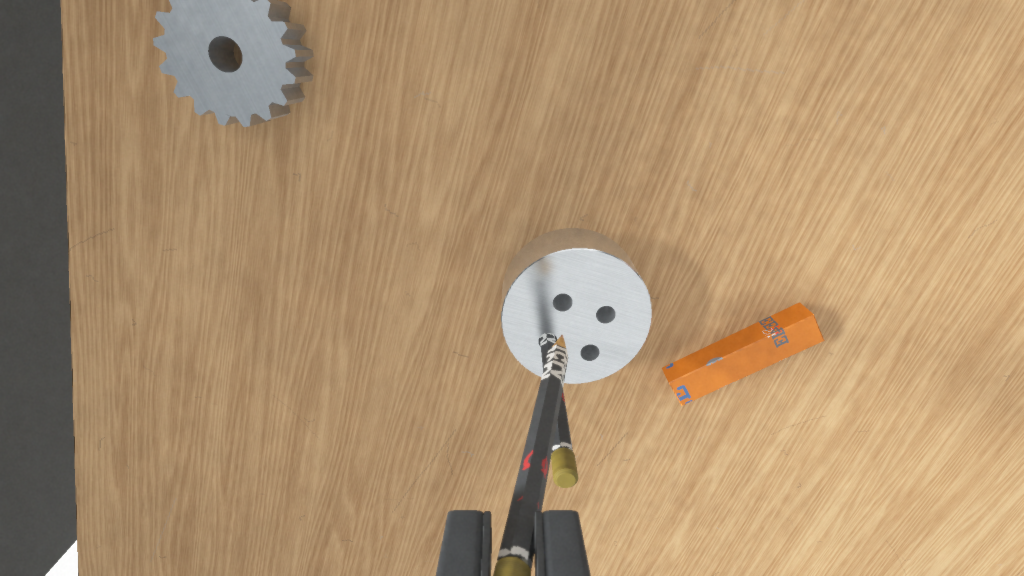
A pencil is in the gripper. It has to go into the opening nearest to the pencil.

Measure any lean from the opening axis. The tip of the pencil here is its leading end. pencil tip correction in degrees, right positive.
-10.5
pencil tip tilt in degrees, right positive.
10.5
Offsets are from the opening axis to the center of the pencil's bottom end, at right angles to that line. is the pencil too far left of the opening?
yes
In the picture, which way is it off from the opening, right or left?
left
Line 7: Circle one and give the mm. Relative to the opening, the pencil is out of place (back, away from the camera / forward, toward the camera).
Forward, toward the camera, 1.4 mm
